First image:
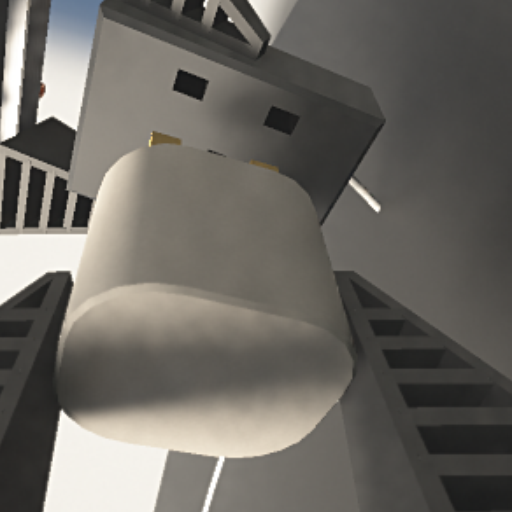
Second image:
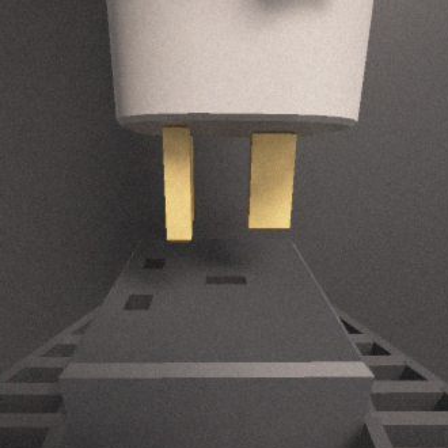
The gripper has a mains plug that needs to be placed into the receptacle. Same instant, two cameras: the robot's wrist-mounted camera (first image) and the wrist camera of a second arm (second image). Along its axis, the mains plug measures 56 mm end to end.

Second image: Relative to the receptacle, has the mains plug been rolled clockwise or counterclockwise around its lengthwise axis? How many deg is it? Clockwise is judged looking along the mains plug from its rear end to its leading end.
Counterclockwise, 2 degrees

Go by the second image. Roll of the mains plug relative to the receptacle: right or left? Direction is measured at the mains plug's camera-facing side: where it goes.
Right

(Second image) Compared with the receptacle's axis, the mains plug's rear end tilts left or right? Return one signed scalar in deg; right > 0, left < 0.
1

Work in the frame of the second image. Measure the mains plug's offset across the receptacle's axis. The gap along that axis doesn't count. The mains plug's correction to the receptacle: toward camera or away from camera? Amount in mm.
Away from camera, 1.4 mm.

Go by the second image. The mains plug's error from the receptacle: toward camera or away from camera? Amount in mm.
Toward camera, 1.4 mm.

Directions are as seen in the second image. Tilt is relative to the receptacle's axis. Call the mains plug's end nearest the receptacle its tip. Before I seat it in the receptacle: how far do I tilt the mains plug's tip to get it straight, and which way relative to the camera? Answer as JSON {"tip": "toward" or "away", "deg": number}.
{"tip": "away", "deg": 5}

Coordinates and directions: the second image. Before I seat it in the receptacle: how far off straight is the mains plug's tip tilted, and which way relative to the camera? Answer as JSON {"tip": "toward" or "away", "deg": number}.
{"tip": "toward", "deg": 5}

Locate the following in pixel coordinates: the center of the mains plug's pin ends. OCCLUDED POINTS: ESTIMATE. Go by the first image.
(201, 192)

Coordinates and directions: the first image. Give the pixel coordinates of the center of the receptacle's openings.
(221, 141)

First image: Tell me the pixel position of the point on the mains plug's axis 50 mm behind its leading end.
(201, 360)

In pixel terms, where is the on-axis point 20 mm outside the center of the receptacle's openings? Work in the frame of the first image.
(216, 182)

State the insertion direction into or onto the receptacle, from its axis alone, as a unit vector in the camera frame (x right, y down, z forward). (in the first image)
[0.08, -0.67, 0.74]

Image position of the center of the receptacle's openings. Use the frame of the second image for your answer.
(191, 280)

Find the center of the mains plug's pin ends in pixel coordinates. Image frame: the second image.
(230, 229)

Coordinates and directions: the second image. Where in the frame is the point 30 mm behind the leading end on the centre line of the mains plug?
(234, 50)

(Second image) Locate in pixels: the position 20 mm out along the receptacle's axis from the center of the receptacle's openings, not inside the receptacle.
(187, 183)

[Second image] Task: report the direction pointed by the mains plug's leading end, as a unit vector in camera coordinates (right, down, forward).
[-0.01, 0.92, 0.39]

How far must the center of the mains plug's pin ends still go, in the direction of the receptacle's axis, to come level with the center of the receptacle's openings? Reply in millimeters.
11.5 mm

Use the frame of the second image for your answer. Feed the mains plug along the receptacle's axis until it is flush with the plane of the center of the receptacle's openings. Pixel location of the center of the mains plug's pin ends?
(229, 282)

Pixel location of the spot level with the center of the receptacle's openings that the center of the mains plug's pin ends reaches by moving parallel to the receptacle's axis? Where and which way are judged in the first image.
(205, 169)

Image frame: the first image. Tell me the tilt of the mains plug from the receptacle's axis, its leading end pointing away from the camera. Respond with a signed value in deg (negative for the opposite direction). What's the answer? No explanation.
-2

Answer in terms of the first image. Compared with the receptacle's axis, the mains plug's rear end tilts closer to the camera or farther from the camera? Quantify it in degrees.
Farther, 2 degrees
